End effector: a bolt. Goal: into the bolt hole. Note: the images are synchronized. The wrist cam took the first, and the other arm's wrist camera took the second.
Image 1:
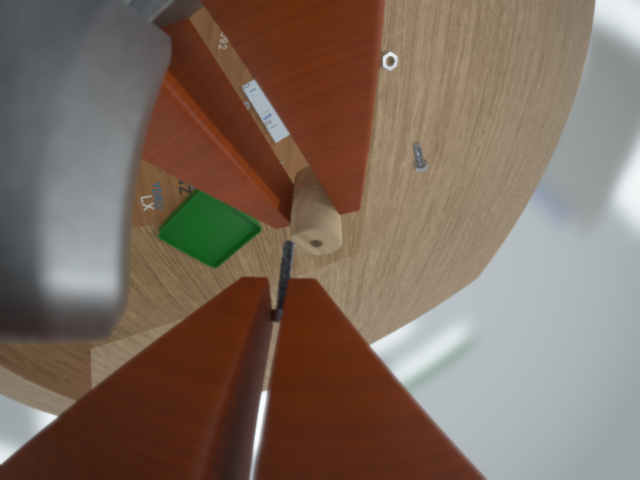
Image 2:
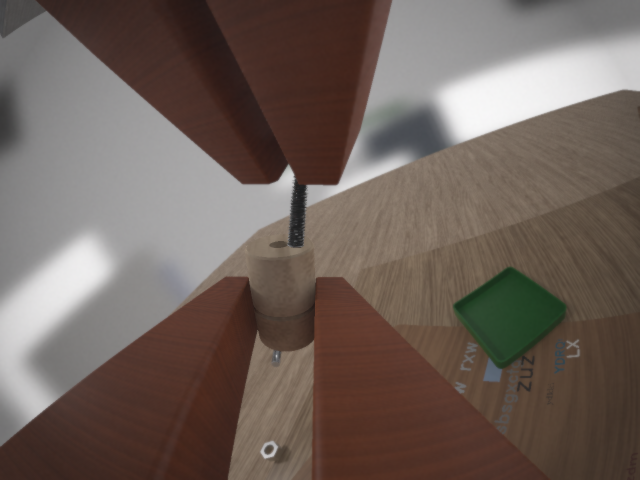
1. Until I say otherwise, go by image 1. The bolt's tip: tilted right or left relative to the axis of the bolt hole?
Right
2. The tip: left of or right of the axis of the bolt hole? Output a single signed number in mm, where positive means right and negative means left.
-7
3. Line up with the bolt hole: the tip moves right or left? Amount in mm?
Right, 7 mm
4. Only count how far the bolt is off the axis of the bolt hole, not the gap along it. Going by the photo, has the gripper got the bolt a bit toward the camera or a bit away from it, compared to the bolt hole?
A bit toward the camera, 4 mm.
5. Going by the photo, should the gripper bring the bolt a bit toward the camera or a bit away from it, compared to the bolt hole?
A bit away from the camera, 4 mm.
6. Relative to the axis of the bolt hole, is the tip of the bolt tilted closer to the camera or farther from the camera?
Closer
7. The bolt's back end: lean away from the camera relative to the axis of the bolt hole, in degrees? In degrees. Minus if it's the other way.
+8
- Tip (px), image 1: x=289, y=242
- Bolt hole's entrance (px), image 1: x=315, y=243
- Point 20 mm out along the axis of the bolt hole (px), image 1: x=314, y=317
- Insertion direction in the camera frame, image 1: [0.01, -0.87, 0.50]
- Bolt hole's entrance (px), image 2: x=279, y=244
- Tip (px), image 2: x=295, y=245
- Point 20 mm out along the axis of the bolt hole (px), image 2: x=273, y=144
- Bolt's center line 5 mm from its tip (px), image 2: x=297, y=217
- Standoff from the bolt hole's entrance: 2 mm
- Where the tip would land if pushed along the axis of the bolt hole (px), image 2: x=296, y=257
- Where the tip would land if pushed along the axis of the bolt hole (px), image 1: x=289, y=234
